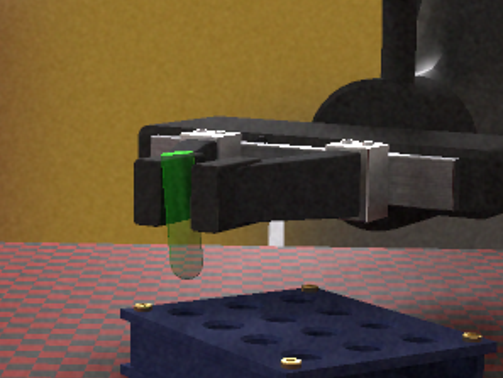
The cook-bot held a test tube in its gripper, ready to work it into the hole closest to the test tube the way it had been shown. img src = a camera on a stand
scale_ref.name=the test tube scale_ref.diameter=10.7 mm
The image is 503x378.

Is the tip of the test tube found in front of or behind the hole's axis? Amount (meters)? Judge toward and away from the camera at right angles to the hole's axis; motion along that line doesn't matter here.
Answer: Can't tell exactly from this view: probably between 0.0070 m in front and 0.0040 m behind. I'd look again from closer, or from another side.
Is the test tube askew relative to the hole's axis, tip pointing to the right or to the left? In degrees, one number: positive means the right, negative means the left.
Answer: 6
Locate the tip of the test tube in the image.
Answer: [188, 279]
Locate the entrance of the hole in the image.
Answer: [187, 312]
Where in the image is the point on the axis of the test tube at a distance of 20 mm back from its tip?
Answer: [182, 218]
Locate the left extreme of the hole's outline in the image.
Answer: [170, 311]
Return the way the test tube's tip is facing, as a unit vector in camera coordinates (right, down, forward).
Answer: [0.08, 1.00, 0.05]
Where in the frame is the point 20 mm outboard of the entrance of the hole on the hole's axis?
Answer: [188, 251]
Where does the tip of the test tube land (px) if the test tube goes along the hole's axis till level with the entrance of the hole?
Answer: [187, 313]
